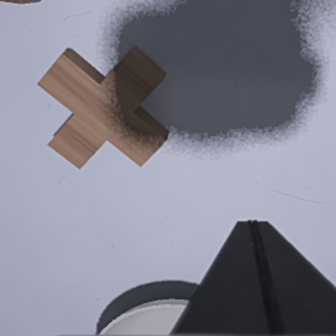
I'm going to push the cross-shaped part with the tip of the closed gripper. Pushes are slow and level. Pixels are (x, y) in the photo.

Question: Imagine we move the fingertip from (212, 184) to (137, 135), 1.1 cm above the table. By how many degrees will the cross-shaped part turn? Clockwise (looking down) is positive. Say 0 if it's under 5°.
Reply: 0
